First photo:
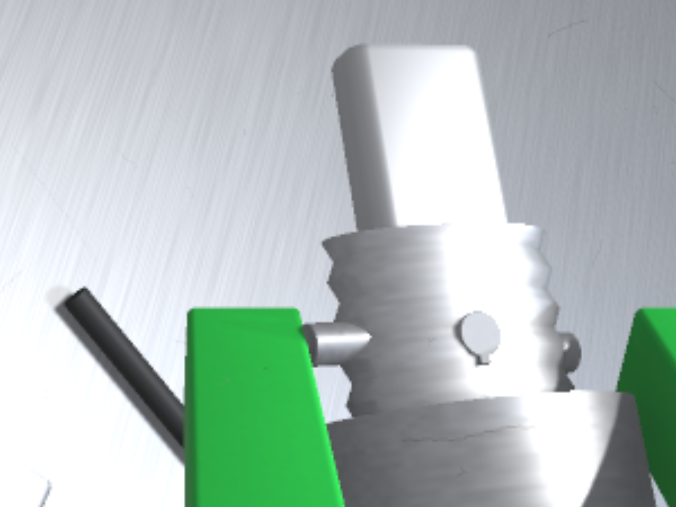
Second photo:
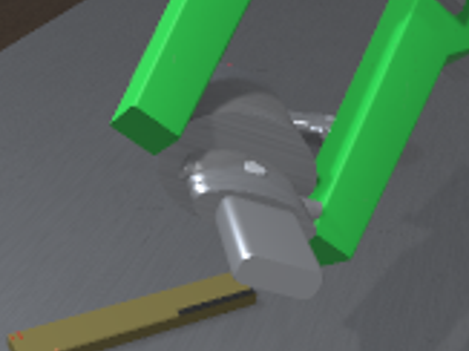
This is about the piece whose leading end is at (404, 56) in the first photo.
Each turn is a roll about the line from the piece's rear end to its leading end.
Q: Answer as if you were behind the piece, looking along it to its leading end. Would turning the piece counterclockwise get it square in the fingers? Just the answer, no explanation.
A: yes

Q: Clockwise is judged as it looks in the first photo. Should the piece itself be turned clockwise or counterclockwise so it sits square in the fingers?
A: counterclockwise
